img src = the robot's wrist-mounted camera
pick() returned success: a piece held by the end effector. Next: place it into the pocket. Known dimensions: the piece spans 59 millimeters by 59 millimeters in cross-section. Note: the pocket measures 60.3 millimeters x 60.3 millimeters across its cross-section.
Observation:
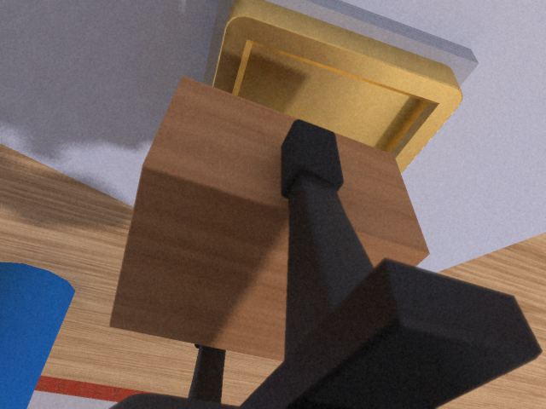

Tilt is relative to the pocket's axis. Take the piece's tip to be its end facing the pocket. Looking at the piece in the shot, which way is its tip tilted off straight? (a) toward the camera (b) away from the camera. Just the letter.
b

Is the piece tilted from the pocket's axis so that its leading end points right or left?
left

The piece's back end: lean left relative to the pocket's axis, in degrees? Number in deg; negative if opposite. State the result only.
-2

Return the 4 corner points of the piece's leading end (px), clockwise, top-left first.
(182, 74), (393, 154), (302, 272), (143, 230)

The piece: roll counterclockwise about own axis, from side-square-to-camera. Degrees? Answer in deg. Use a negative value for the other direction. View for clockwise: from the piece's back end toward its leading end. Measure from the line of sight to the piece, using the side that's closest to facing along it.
-17

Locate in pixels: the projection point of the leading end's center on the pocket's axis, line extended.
(309, 211)

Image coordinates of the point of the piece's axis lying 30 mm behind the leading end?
(249, 276)

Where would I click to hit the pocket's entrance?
(309, 147)

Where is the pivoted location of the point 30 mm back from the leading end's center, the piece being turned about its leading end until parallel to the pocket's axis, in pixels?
(246, 284)

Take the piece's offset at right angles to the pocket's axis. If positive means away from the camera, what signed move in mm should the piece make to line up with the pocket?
+6.3 mm

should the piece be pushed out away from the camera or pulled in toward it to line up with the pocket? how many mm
pushed out away from the camera, 6.3 mm

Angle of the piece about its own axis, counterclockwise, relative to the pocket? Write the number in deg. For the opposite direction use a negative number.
-4

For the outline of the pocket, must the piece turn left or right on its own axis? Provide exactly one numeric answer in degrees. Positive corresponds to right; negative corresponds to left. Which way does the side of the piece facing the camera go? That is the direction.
-4

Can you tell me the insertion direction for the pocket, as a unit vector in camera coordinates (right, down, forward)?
[0.05, -0.77, 0.63]

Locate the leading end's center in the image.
(256, 196)

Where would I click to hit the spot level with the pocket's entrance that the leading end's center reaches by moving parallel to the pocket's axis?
(263, 132)

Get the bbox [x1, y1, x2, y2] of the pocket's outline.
[213, 47, 430, 212]

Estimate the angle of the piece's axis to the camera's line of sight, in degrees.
42°
